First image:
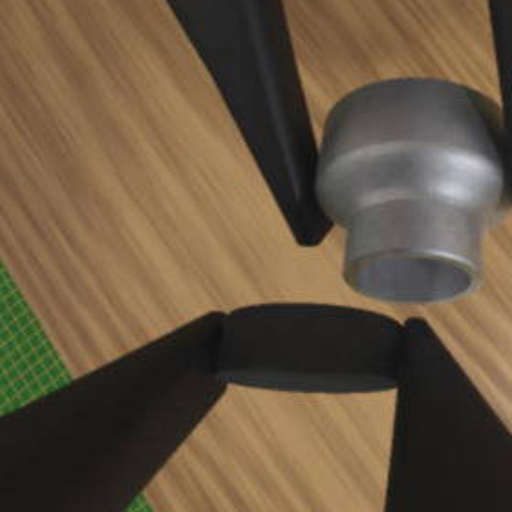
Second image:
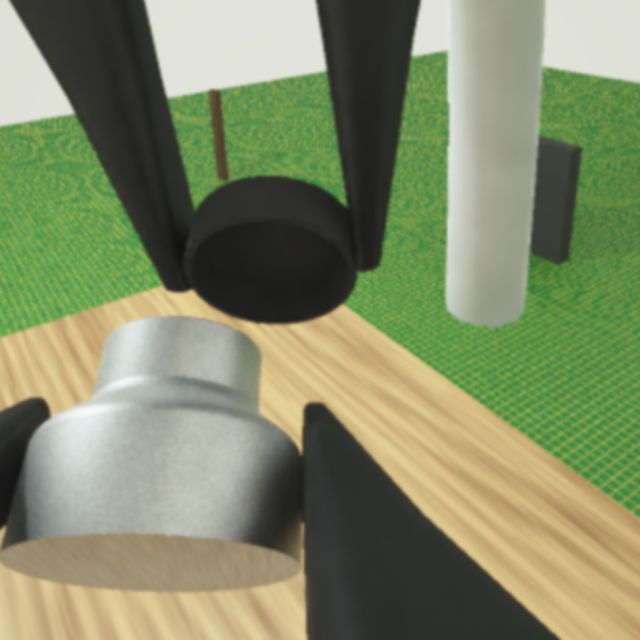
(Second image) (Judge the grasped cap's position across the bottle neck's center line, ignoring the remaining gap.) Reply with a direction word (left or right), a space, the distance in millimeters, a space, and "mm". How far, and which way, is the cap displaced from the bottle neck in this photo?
right 16 mm
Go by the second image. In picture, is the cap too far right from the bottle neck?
Yes
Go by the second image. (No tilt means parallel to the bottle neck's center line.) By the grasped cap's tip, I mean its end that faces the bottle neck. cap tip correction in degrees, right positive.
3
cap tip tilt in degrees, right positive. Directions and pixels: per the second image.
-3
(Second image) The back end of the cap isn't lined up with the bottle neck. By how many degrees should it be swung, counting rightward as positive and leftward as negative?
-3°
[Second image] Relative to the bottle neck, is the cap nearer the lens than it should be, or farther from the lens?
Nearer
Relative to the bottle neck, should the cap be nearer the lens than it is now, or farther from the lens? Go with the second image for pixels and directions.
Farther
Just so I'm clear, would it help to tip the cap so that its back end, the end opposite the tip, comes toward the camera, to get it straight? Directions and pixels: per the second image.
Yes
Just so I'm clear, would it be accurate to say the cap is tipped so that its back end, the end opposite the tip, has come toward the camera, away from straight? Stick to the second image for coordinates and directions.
No
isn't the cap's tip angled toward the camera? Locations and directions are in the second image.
yes
